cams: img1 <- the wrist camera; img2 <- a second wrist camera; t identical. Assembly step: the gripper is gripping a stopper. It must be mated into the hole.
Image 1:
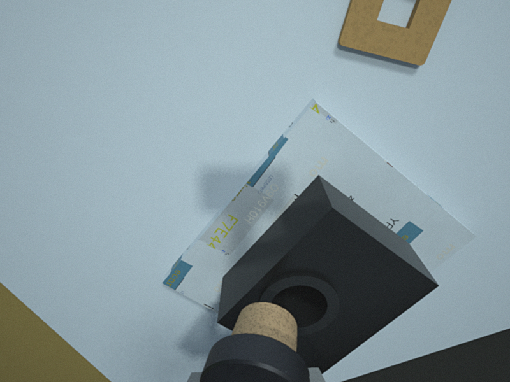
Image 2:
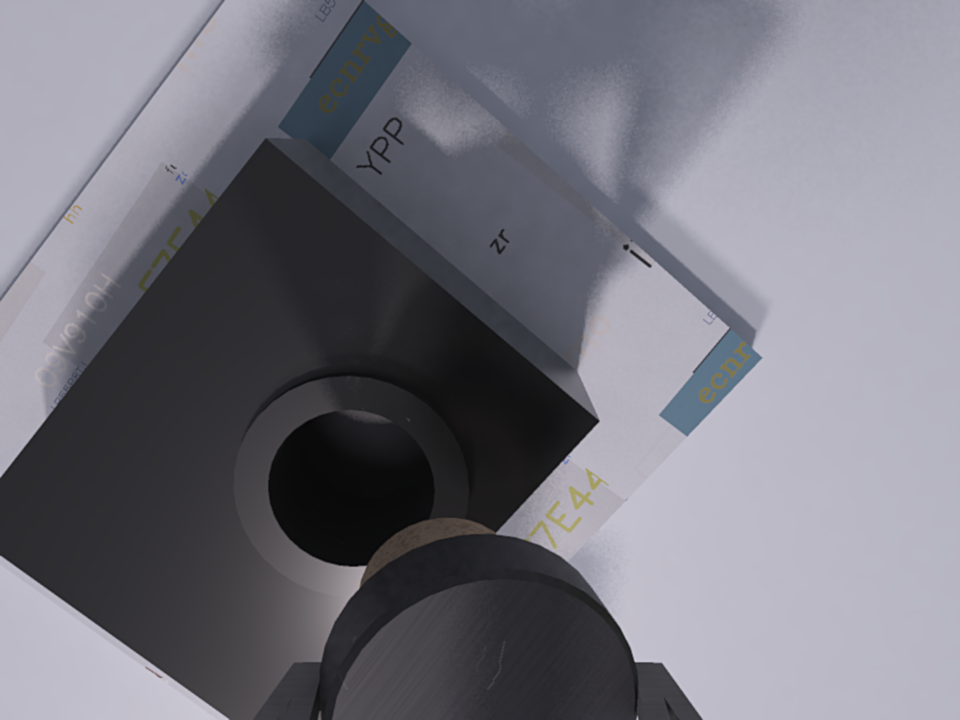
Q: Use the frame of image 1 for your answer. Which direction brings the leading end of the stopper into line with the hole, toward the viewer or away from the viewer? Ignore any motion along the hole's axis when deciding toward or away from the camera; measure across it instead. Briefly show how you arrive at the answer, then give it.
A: Image 1: leading end at (267, 324), hole at (298, 307)
Image 2: leading end at (441, 596), hole at (351, 490)
Let g be the gap along the axis, d the offset away from image 1's camera, and s the offset to the right in image 1
s ≈ -17.0 mm
In image 1 it looks 5.9 mm out along the axis: 0.72 g + 0.69 d + 0.04 s = 5.9
In image 2 it looks 12.0 mm out along the axis: 0.38 g - 0.85 d + 0.37 s = 12.0
Solving: g = 20.8 mm, d = -12.2 mm
So: Away
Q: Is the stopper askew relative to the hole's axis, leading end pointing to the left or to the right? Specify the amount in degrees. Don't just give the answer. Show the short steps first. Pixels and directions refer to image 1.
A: Leading end at (267, 324)
20 mm back along its center line: (259, 361)
If it were straight, that would be at (269, 361)
The difference has a component of 9.4 px to the left
At about 2.32 px/mm, that's 9.4 / 2.32 = 4.1 mm
Its rear end leans asin(4.1 / 20) = 12° that way, so its leading end points to the right
So: 12° right
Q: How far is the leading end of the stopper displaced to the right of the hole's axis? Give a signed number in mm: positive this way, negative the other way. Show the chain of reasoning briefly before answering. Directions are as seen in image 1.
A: Leading end at (267, 324), hole at (298, 307)
Gap along the axis ≈ 21.0 mm
Pushed straight in, it lands at (266, 293)
Its miss has a component of 31.2 px to the left
Scale that way ≈ 1.83 px/mm
Offset = 31.2 / 1.83 = 17.0 mm
So: -17.0
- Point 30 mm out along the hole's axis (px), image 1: (306, 355)
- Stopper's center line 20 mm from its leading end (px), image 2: (464, 657)
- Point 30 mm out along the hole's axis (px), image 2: (326, 559)
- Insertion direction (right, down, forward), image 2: [0.00, -0.24, 0.97]
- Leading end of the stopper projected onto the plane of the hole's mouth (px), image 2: (445, 544)
